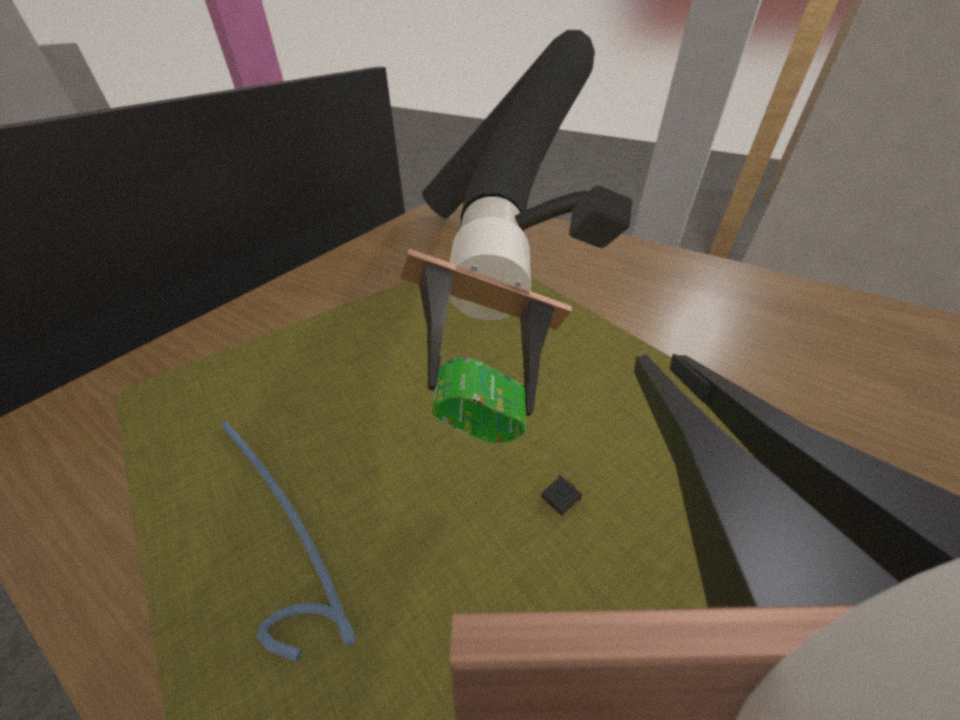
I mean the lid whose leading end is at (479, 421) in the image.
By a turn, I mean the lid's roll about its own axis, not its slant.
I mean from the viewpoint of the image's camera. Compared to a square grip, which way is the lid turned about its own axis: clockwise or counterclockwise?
clockwise
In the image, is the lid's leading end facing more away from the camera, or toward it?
toward
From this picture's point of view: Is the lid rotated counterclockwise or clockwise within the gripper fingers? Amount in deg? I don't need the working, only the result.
15 deg clockwise
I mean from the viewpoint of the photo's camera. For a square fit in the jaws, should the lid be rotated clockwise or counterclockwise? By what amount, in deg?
15 deg counterclockwise
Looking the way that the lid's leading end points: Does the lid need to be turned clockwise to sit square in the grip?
yes
